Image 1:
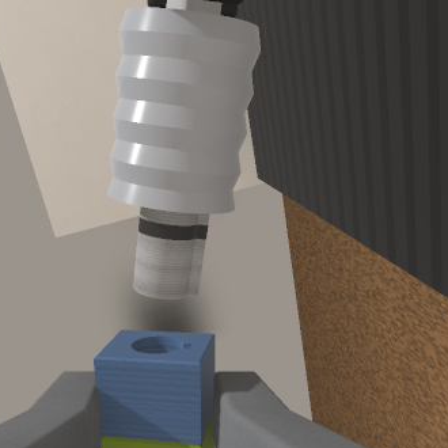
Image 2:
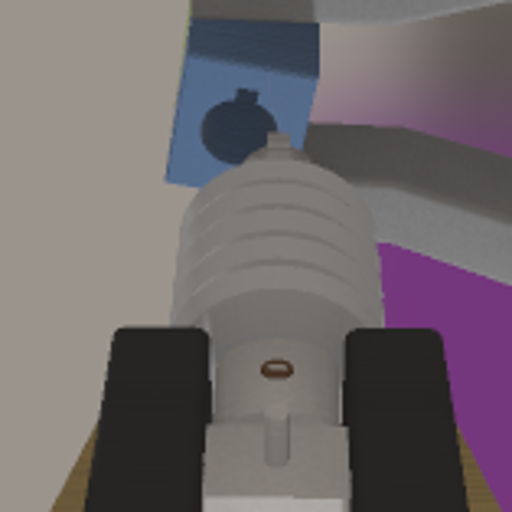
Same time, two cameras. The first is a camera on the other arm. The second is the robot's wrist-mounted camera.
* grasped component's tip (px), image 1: [160, 291]
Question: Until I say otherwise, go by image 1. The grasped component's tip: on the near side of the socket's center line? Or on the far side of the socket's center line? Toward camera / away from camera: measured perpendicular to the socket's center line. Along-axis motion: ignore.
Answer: near side
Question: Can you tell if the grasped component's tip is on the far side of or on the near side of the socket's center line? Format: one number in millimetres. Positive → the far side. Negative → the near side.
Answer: -6
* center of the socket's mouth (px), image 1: [156, 344]
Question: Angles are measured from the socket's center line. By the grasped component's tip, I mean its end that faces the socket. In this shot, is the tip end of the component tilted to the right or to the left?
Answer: It's tilted to the left.
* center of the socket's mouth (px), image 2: [239, 133]
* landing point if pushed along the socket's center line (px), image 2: [280, 124]
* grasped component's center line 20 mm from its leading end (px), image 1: [173, 180]
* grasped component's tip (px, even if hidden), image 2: [278, 179]
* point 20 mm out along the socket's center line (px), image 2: [232, 221]
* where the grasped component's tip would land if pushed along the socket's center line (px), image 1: [162, 354]
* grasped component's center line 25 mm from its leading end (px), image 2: [277, 278]
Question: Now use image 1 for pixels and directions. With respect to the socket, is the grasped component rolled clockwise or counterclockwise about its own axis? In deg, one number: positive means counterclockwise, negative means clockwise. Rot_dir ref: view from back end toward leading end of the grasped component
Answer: 11
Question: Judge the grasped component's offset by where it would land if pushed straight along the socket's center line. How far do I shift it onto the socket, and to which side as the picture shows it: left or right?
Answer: 1 mm to the left
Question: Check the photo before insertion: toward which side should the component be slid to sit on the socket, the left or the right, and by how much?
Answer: The left, 1 mm
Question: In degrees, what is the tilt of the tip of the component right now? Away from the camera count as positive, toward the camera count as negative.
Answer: +2°
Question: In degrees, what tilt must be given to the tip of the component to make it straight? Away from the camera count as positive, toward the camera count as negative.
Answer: -2°
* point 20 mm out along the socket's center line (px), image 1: [153, 246]
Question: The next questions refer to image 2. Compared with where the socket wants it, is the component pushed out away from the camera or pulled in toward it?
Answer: Pulled in
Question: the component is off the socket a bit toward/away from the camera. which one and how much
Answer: toward, 2 mm
